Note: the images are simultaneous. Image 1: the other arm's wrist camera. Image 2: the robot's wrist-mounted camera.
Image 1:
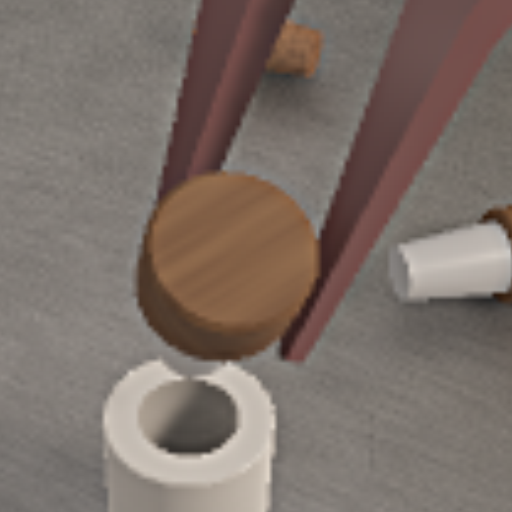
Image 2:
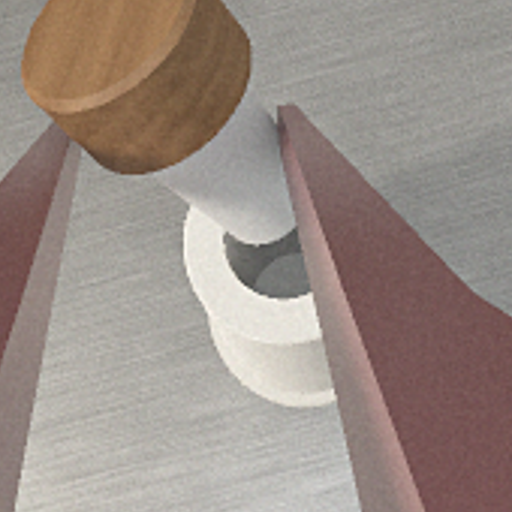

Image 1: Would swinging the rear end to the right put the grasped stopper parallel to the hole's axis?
No

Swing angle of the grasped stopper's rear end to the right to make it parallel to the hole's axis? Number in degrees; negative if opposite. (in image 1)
-7.1

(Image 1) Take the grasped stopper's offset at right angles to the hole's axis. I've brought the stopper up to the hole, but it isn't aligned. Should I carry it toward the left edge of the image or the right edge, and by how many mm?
The left edge, 0.8 mm

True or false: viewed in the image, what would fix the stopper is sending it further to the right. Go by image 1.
False

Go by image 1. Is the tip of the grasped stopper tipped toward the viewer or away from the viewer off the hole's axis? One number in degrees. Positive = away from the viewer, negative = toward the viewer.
25.3

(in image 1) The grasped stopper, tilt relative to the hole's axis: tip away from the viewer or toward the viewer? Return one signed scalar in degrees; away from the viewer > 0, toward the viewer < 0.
25.3

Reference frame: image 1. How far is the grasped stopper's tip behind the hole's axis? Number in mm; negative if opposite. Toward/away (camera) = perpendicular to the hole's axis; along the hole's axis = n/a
0.2

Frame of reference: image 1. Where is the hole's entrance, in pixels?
(188,416)

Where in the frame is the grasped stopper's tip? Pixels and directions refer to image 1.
(193,340)

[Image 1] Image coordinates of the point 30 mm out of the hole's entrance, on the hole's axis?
(189,302)

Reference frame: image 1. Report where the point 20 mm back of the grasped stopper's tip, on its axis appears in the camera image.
(209,301)

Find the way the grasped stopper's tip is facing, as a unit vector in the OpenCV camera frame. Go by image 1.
[-0.16, 0.14, 0.98]

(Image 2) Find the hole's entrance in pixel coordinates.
(282,238)

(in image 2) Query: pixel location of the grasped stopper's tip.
(267,200)

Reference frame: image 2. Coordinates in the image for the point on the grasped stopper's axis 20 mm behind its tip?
(197,123)

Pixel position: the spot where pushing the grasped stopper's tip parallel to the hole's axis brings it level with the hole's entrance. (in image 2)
(279,242)

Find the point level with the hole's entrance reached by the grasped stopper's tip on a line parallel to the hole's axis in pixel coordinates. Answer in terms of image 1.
(192,415)
